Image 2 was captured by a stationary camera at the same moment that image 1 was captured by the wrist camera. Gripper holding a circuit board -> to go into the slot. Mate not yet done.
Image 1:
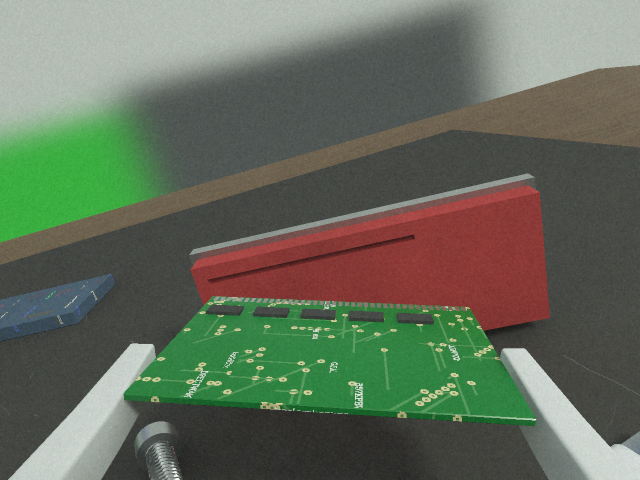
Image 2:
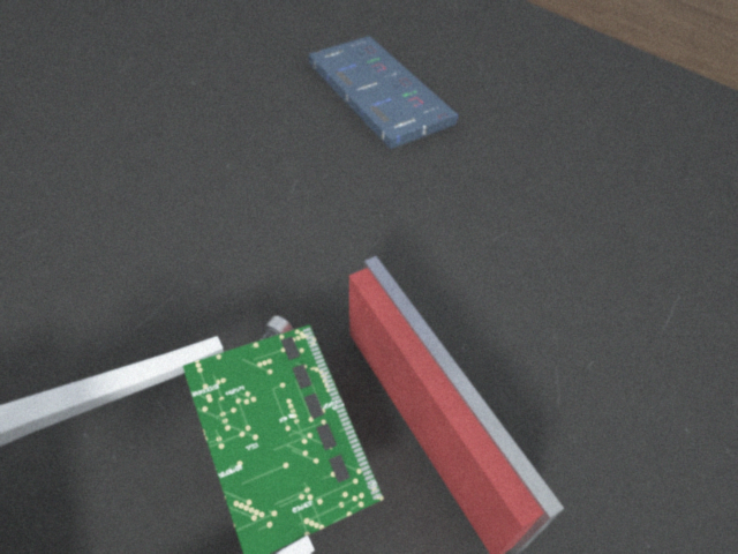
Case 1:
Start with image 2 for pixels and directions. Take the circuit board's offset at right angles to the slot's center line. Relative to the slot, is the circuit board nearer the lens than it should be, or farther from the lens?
Nearer
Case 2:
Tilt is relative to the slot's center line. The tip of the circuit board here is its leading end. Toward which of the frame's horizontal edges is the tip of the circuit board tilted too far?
Toward the bottom edge
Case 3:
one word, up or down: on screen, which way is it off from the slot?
down
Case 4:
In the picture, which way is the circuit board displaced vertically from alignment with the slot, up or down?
Down
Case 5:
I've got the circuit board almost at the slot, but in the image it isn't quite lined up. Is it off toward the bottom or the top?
bottom
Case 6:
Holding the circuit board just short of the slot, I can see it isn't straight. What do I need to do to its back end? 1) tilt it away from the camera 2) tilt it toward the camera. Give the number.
1
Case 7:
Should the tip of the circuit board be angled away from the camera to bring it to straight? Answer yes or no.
no
